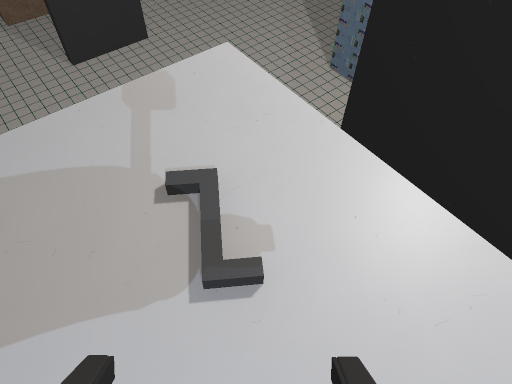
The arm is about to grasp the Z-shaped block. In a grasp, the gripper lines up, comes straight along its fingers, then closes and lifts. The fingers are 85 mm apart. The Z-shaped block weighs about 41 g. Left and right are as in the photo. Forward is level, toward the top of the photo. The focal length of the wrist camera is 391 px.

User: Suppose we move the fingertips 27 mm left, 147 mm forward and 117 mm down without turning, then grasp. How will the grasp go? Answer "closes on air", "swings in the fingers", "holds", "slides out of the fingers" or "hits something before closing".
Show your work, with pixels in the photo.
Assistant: Open fingertips: [157, 218] and [256, 219]
Their height above the table: 15 mm
Way in: clear.
The fingers overlap it by 4 mm from their tips.
Width at the pads: 17 mm
Once gripped, the pads press on it about 5° from head-on.
Weight: about 41 g
Center of mass: [210, 223]
The pads can hold that.
Answer: holds

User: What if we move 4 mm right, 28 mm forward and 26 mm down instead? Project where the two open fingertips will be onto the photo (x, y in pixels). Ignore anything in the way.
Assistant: [149, 320] and [323, 321]

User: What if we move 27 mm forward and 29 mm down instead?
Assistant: [143, 322] and [314, 323]
